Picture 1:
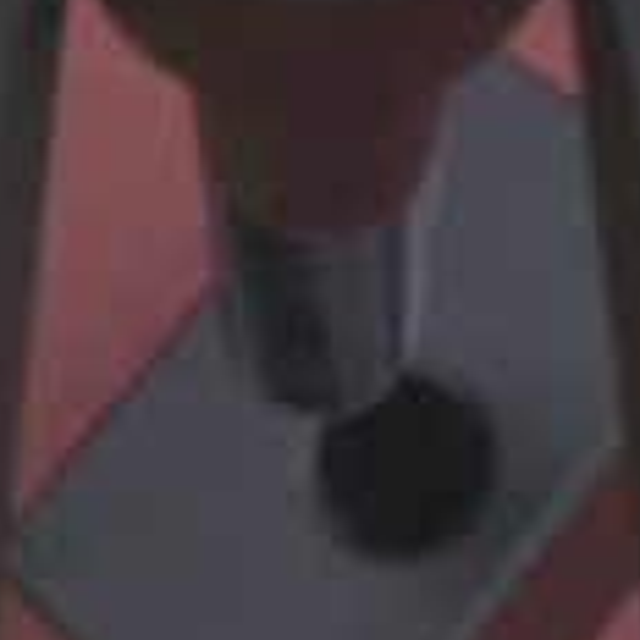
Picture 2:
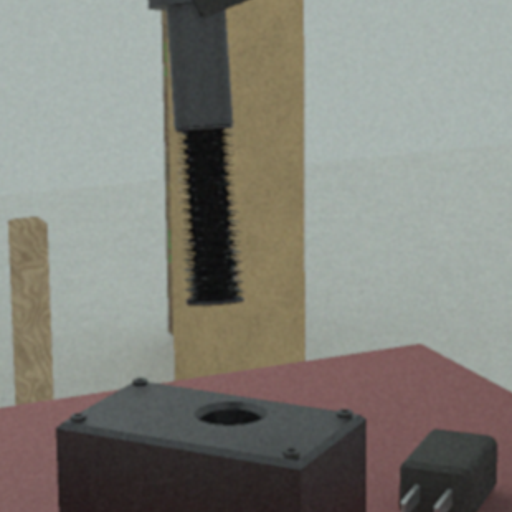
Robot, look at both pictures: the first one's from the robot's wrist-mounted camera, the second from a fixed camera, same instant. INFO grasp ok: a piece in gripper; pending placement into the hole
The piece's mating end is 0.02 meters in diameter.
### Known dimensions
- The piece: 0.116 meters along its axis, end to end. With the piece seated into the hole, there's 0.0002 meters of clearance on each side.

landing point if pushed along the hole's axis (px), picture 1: (388, 415)
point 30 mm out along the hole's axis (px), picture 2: (229, 326)
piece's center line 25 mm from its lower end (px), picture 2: (210, 226)
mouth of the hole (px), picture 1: (395, 456)
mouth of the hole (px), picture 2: (230, 413)
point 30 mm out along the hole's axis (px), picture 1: (344, 393)
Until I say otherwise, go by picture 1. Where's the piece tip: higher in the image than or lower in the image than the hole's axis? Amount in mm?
4.9 mm higher
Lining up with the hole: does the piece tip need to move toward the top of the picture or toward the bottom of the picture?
down
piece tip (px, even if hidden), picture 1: (320, 325)
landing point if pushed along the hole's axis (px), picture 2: (217, 415)
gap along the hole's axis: 38.4 mm
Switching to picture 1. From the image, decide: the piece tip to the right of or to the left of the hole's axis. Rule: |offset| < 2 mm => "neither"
neither
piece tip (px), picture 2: (215, 303)
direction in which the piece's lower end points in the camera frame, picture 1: [0.02, 0.48, 0.88]
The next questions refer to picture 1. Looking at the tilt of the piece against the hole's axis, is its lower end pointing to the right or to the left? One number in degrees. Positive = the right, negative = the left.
-12
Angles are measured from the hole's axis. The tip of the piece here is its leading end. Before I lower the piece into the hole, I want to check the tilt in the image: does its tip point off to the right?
No
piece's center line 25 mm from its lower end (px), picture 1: (319, 248)
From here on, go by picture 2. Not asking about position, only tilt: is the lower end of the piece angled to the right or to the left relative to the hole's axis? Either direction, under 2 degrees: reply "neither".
right
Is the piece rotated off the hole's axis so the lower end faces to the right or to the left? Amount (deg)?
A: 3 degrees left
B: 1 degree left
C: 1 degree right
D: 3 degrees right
D
